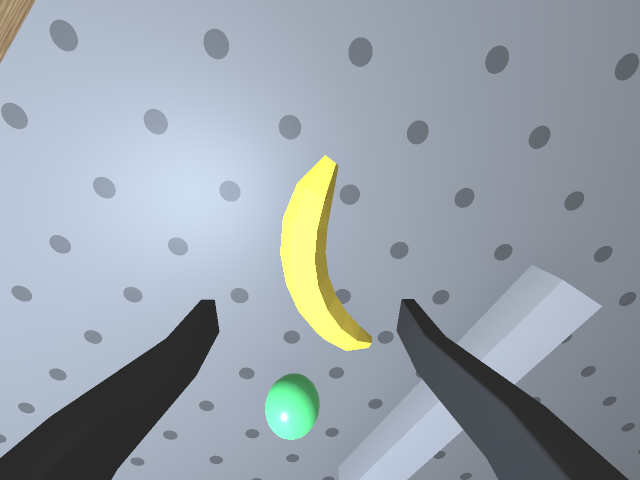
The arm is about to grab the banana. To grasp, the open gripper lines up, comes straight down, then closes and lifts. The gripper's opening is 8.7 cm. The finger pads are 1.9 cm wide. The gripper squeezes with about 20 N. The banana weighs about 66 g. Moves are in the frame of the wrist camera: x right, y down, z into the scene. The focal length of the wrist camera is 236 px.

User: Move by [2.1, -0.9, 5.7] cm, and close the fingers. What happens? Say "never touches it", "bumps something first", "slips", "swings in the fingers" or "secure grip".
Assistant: secure grip

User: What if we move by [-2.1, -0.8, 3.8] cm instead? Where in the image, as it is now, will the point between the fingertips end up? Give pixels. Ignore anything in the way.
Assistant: [279, 284]

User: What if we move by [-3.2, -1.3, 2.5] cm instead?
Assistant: [255, 279]

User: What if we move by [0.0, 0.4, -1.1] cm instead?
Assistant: [308, 333]

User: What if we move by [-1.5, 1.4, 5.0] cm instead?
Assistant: [290, 312]

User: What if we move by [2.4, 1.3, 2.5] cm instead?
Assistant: [351, 324]

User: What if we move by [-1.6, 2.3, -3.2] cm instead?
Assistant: [257, 412]

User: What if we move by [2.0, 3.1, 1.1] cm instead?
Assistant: [349, 367]

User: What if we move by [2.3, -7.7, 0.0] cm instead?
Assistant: [358, 156]
